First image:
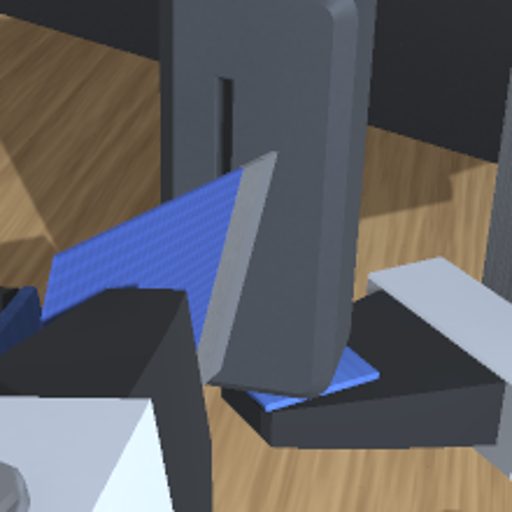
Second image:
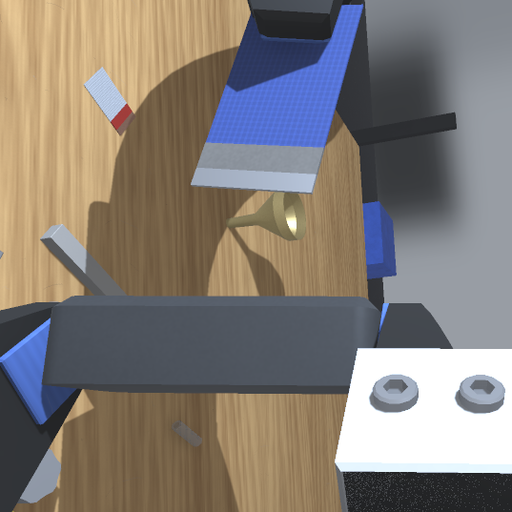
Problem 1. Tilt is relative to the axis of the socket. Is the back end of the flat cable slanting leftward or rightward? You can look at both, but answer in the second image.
It slants rightward.

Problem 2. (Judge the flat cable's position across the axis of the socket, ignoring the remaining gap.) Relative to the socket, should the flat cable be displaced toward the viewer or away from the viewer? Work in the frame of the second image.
Away from the viewer

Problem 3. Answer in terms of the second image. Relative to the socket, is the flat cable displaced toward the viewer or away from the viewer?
Toward the viewer

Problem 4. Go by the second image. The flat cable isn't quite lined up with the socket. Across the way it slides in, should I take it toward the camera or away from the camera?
away

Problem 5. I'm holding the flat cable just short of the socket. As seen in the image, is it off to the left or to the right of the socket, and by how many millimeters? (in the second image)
To the left, 2.4 mm

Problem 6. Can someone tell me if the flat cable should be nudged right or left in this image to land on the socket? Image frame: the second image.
It should be nudged right.

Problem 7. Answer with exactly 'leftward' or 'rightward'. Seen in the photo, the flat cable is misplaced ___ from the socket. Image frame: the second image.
leftward

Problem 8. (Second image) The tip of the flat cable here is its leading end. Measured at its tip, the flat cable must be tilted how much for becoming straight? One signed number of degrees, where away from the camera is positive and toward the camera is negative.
+2°

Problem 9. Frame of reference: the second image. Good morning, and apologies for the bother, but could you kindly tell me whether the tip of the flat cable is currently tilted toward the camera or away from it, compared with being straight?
Toward

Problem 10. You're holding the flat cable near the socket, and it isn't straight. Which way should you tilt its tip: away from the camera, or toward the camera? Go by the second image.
away
